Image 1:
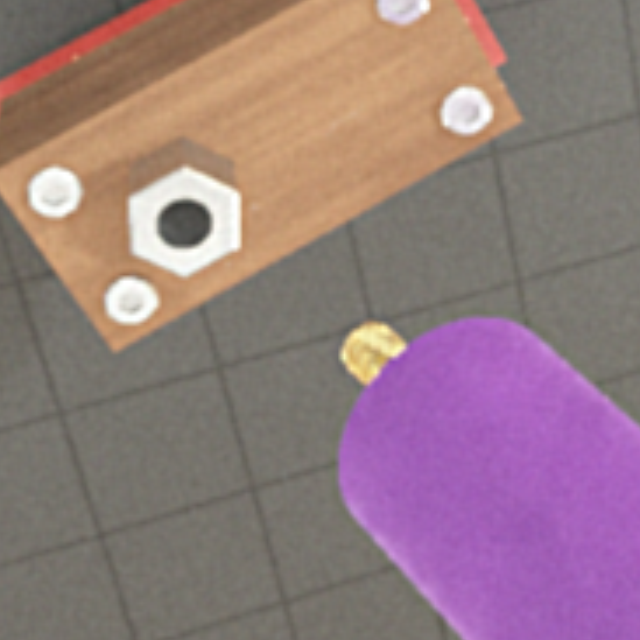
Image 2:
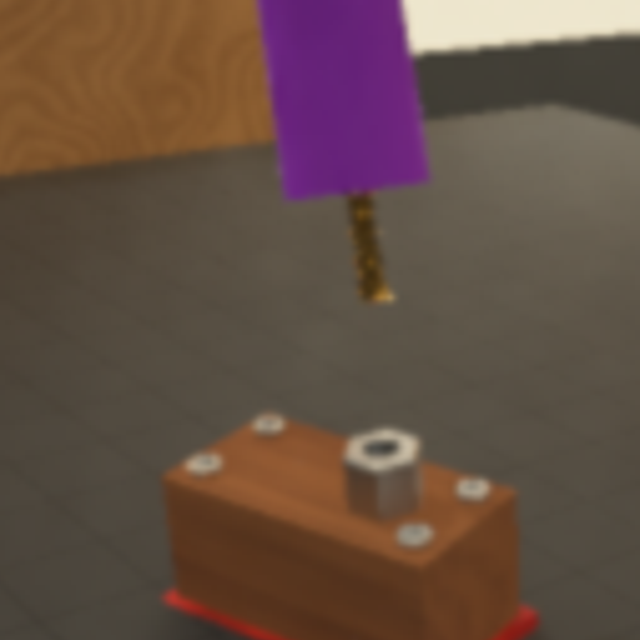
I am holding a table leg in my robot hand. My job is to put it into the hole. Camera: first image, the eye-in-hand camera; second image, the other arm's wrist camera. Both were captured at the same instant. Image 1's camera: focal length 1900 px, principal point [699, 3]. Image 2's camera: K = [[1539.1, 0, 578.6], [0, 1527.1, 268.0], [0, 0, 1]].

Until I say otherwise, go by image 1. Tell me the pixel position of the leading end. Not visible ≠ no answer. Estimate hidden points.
[366, 345]
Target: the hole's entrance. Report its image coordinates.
[184, 224]
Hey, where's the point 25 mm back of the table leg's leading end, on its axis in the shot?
[477, 456]
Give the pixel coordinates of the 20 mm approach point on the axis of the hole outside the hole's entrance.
[191, 299]
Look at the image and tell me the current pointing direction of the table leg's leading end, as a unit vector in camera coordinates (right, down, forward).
[-0.58, -0.32, 0.75]
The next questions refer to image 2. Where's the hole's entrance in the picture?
[381, 448]
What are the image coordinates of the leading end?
[374, 300]
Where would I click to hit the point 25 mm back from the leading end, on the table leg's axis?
[354, 162]
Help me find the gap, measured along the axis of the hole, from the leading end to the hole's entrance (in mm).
19
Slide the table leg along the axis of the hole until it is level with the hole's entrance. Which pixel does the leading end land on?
[380, 394]
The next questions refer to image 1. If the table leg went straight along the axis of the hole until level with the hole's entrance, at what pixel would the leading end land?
[347, 273]
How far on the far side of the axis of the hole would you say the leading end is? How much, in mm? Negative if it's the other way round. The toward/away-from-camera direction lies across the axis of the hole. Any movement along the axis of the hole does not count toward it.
10
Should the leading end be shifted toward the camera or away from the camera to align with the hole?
Toward
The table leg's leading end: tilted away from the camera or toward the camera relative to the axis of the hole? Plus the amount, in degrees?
6.0° toward
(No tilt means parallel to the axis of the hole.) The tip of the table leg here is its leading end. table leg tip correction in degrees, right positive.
19.0
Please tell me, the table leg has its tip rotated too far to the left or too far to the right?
Too far to the left.
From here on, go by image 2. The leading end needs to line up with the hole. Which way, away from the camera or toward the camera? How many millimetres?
20 mm toward
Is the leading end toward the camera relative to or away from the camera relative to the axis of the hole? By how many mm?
20 mm away
